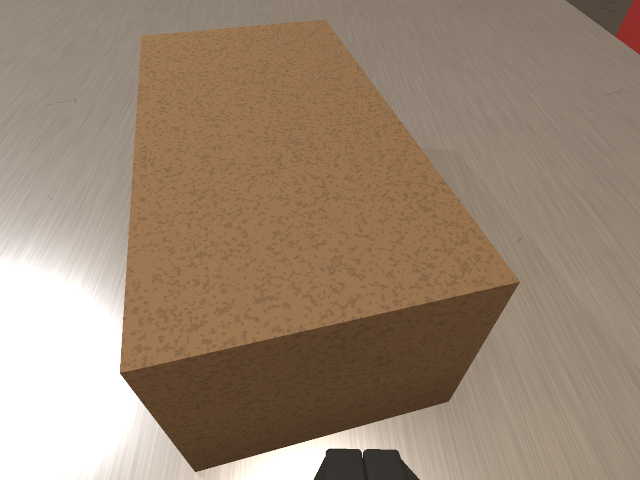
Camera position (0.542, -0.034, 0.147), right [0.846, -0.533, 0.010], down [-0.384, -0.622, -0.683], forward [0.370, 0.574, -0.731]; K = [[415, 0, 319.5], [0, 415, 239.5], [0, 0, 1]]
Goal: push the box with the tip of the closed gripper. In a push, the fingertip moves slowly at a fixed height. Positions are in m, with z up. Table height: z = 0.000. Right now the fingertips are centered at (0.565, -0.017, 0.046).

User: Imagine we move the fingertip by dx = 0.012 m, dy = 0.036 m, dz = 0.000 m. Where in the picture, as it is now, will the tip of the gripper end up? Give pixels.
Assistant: (321, 319)

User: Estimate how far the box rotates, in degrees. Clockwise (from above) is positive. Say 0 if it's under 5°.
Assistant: 0
